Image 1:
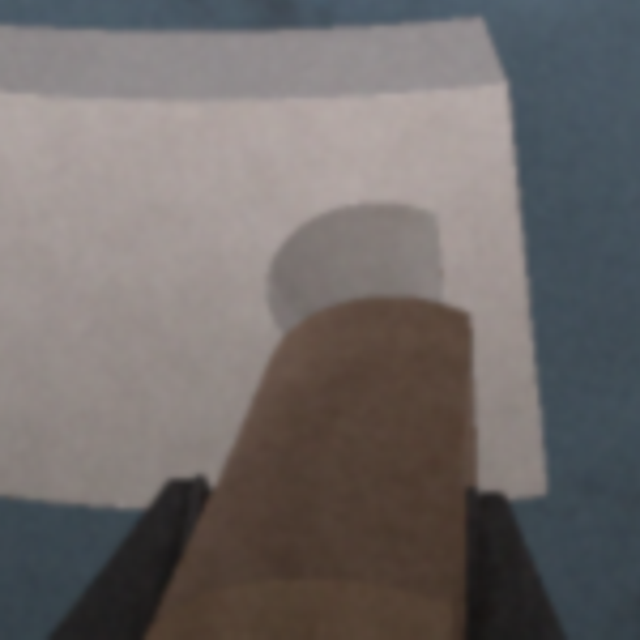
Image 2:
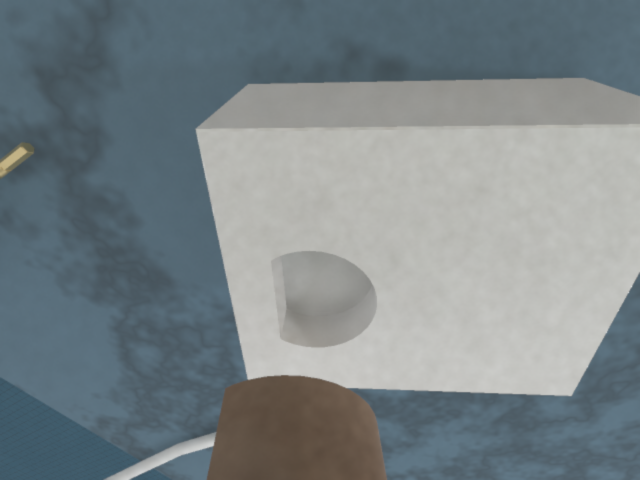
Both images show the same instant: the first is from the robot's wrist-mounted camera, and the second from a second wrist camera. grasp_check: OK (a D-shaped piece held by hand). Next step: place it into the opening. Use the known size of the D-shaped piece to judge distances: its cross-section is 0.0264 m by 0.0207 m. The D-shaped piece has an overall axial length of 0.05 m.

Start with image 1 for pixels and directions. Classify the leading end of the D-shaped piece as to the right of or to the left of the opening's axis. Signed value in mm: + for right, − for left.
1.6
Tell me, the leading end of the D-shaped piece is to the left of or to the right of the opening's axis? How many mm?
1.6 mm right
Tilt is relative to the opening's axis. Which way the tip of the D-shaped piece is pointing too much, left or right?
It points too much to the right.
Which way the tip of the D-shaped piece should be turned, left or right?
It should be turned to the left.
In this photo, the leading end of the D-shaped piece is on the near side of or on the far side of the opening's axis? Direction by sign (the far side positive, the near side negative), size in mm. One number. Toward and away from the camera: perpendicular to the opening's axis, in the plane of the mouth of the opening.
0.0
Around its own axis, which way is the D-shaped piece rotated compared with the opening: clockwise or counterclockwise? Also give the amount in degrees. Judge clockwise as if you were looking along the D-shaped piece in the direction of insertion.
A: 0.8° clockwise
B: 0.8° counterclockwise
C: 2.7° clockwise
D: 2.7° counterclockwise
C
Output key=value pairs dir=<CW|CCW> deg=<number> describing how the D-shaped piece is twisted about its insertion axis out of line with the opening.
dir=CW deg=2.7
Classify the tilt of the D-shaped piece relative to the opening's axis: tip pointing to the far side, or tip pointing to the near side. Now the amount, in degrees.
0.4° to the near side
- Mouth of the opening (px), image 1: (379, 292)
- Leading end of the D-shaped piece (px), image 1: (397, 396)
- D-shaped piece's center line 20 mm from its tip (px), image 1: (379, 496)
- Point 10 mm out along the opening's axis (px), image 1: (380, 326)
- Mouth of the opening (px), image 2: (312, 303)
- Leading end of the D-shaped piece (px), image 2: (286, 433)
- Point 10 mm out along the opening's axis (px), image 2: (308, 340)
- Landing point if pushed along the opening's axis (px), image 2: (304, 302)
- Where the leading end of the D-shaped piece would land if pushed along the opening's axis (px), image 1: (393, 293)
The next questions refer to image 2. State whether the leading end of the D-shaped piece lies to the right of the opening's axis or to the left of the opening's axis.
Left
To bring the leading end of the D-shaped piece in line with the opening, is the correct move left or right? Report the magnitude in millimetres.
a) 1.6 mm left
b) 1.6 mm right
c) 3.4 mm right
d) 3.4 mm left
b
